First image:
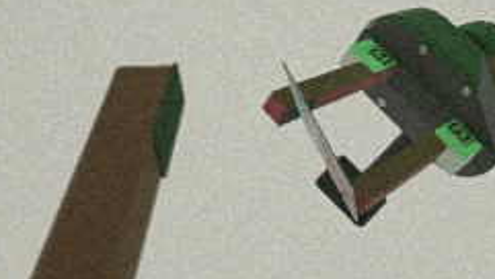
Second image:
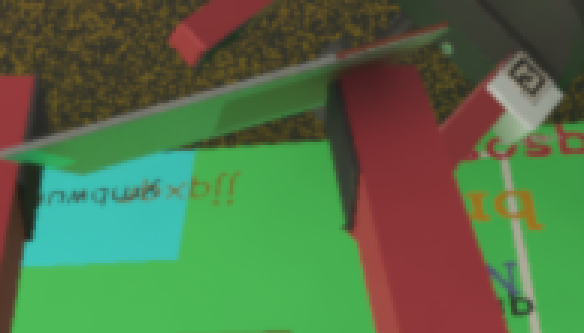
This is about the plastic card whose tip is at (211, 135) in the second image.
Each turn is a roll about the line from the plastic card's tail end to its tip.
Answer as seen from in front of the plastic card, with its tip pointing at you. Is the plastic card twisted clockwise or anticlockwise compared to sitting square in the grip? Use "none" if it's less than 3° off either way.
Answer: Clockwise
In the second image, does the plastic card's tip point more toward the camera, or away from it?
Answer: Away
